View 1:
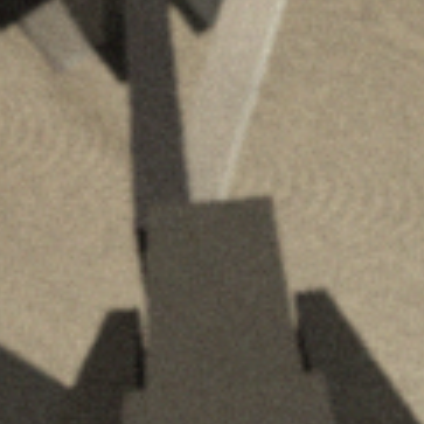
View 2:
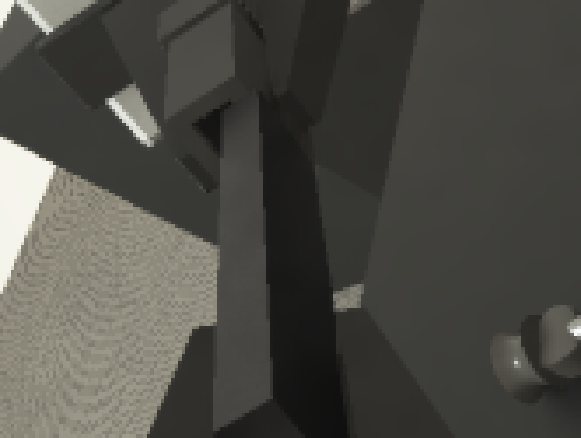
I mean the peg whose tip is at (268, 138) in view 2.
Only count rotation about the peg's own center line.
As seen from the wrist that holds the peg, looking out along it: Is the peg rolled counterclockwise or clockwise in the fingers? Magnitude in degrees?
28 deg counterclockwise
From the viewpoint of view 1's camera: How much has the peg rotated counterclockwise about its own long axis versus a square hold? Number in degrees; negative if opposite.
-28
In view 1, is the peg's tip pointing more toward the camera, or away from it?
Toward
